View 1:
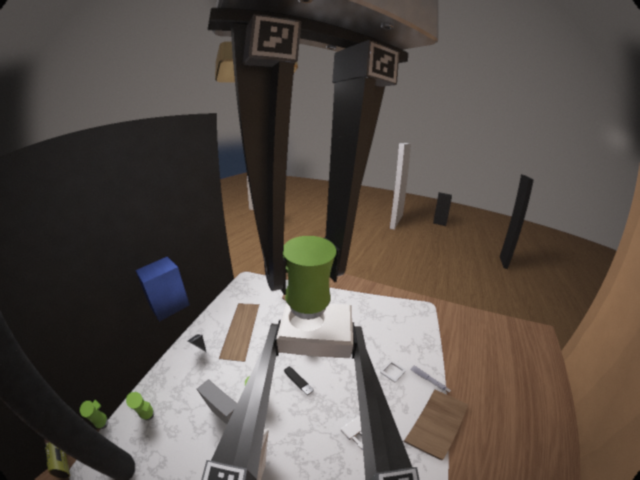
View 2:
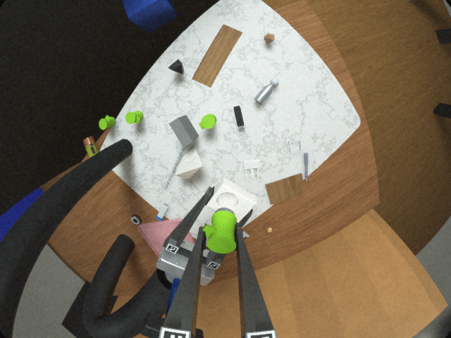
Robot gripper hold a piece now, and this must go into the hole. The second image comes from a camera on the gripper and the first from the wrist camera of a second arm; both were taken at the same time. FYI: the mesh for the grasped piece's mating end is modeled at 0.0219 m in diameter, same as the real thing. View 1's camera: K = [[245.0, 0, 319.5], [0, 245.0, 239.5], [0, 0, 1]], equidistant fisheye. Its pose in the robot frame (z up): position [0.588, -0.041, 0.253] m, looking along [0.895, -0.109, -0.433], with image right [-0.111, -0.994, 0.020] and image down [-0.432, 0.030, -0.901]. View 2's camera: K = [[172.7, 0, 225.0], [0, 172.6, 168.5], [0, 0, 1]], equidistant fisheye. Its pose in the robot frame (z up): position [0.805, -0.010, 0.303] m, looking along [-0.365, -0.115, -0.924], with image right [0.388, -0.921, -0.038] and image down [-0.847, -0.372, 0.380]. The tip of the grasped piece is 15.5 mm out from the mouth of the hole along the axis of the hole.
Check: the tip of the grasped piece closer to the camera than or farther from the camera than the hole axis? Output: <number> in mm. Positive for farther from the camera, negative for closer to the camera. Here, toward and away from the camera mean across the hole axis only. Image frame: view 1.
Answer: -6.5
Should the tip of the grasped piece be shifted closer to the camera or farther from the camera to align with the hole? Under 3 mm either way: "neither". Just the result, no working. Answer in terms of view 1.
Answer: Farther
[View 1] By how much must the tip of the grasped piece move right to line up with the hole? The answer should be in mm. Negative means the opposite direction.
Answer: -0.8
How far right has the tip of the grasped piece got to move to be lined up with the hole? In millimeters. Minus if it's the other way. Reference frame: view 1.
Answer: -0.8
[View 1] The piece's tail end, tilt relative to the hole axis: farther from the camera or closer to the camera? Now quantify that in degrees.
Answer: Closer, 4°
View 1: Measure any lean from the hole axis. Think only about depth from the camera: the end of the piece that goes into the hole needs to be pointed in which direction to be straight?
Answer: Toward the camera
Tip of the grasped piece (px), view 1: [307, 306]
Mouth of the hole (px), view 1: [306, 316]
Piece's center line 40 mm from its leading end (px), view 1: [309, 250]
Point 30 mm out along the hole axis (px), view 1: [306, 280]
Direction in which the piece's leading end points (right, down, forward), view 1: [-0.05, 0.85, 0.52]
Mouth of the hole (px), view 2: [227, 201]
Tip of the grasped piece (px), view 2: [224, 214]
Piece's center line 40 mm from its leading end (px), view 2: [221, 244]
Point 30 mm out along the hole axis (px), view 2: [226, 219]
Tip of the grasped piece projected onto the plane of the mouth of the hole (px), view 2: [225, 206]
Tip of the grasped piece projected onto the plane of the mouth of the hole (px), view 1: [308, 323]
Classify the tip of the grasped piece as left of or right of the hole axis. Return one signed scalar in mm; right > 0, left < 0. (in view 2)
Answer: -1.9
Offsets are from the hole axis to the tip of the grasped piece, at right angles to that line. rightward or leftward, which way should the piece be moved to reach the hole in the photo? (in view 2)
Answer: rightward
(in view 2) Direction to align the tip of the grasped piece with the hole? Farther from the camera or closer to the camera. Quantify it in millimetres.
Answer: Closer, 6.3 mm
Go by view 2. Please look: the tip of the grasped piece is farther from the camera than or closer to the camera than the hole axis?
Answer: Farther
